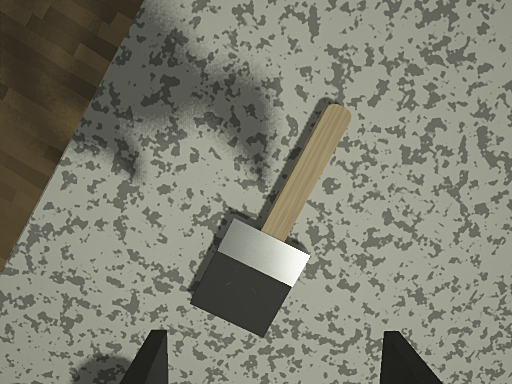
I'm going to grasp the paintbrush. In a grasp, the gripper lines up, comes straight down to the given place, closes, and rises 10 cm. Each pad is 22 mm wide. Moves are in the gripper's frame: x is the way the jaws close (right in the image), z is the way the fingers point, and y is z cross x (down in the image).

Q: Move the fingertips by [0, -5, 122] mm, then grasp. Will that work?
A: Yes

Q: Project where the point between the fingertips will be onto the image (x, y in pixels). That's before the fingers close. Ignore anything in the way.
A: [263, 241]

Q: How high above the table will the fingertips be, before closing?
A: 6 mm

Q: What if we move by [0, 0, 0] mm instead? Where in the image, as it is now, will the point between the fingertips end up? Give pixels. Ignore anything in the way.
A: [276, 358]

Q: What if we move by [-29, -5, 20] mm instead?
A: [201, 315]

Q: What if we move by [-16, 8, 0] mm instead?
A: [231, 379]

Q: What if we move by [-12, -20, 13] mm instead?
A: [243, 289]

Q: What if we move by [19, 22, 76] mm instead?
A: [297, 308]

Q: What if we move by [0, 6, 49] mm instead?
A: [268, 307]
